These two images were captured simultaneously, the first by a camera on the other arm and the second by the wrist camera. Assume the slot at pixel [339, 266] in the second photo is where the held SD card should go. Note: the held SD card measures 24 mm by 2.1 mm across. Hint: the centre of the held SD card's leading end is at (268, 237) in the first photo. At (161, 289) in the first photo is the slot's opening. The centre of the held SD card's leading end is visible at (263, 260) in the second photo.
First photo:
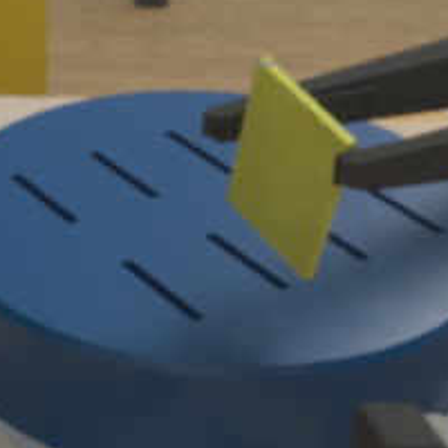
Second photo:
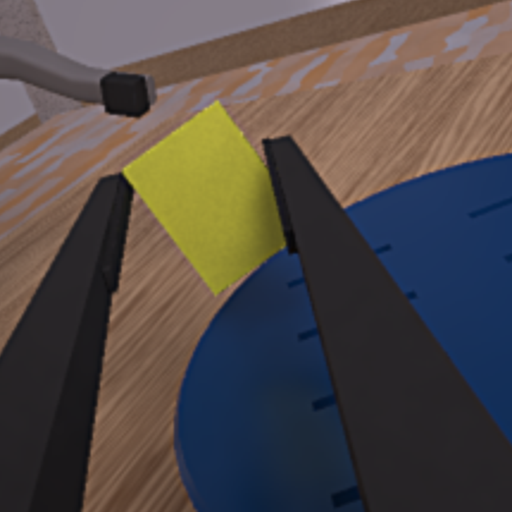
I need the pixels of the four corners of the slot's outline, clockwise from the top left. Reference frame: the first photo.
(119, 263), (130, 259), (205, 317), (193, 321)
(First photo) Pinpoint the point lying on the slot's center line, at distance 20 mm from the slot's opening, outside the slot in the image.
(168, 196)
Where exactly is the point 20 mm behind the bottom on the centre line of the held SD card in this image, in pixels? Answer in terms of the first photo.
(291, 155)
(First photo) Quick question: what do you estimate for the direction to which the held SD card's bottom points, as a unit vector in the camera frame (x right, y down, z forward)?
[-0.04, 0.56, 0.83]
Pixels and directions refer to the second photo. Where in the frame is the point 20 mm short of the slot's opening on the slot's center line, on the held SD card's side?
(307, 187)
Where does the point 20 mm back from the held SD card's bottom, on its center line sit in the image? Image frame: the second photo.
(204, 182)
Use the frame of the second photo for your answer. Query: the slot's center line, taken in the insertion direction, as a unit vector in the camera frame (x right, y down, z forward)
[0.38, 0.91, 0.19]
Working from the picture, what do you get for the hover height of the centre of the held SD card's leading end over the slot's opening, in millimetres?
14.2
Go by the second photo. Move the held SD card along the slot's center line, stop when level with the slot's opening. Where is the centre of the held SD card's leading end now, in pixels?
(288, 319)
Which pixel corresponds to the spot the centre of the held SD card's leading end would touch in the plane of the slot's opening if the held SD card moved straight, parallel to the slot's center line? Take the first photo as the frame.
(259, 302)
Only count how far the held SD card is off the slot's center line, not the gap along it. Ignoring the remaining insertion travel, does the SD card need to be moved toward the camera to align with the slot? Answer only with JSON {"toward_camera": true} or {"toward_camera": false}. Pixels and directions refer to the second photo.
{"toward_camera": false}
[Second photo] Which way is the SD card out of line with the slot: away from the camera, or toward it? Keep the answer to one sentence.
It is out of line toward the camera.
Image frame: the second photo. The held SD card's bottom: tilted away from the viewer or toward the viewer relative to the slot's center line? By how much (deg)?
8° toward
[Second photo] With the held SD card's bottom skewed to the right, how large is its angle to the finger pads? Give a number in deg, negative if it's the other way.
24
